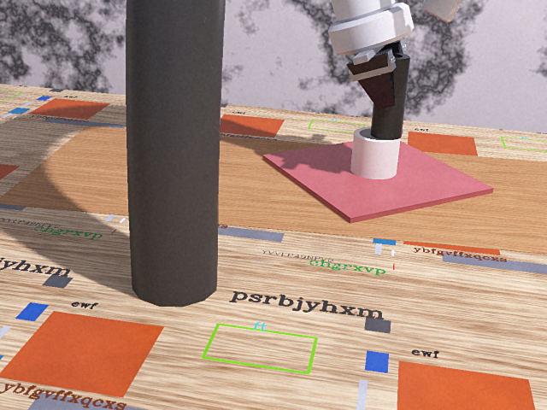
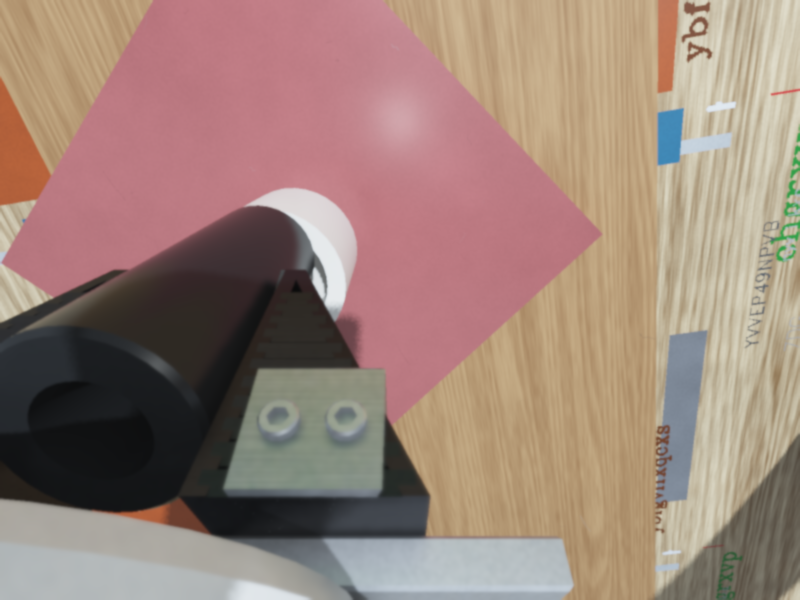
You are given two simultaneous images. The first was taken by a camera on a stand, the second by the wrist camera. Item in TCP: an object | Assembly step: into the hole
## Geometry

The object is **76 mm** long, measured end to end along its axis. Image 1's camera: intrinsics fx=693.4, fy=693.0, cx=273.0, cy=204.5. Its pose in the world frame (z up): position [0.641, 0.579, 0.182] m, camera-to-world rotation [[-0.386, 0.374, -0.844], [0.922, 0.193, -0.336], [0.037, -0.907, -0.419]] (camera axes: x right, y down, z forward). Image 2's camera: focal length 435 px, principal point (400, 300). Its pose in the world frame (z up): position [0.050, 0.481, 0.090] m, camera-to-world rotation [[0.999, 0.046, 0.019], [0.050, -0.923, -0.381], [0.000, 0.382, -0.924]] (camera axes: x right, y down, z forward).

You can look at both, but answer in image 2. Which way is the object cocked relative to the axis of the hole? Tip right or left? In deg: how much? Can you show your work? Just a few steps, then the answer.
Tip at (263, 256)
50 mm back along its center line: (185, 337)
If it were straight, that would be at (184, 335)
The difference has a component of 0.7 px right
At about 5.44 px/mm, that's 0.7 / 5.44 = 0.1 mm
Its tail end leans asin(0.1 / 50) = 0° that way
So: 0 deg
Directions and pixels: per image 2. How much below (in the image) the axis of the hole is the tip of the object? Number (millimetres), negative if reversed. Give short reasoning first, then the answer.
Tip at (263, 256), hole at (270, 283)
Gap along the axis ≈ 0.2 mm
Pushed straight in, it lands at (263, 256)
Its miss has a component of 27.2 px toward the top of the picture
Scale that way ≈ 3.25 px/mm
Offset = 27.2 / 3.25 = 8.4 mm
So: -8.4
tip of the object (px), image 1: (386, 134)
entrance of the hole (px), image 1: (377, 134)
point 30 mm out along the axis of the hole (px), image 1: (380, 104)
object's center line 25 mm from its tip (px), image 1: (388, 109)
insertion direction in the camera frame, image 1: [-0.04, 0.91, 0.42]
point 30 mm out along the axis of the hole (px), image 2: (234, 328)
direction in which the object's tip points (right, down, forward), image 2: [0.00, -0.39, 0.92]
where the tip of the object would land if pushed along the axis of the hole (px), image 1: (385, 135)
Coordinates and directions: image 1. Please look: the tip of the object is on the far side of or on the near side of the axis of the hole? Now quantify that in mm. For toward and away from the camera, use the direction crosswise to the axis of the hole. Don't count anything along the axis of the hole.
near side, 0.4 mm
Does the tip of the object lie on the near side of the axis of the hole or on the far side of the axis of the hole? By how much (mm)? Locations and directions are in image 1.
near side, 0.4 mm
